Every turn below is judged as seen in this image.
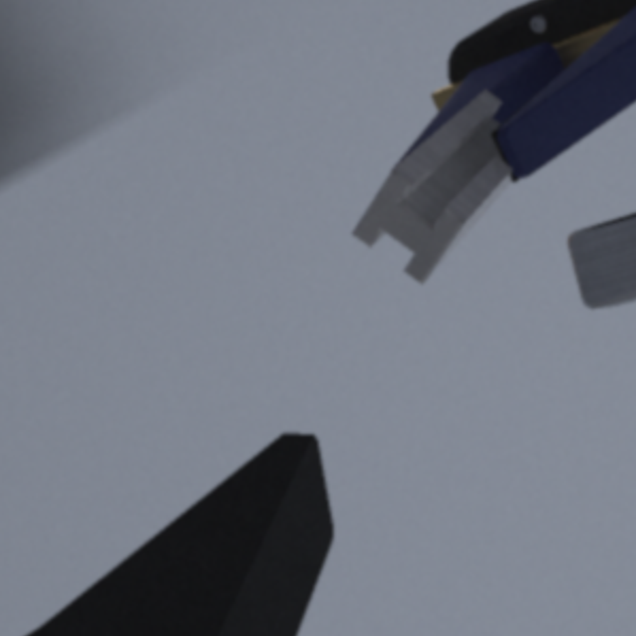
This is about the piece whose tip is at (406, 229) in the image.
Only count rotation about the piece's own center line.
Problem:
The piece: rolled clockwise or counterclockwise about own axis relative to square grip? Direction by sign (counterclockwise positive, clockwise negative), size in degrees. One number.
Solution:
+31
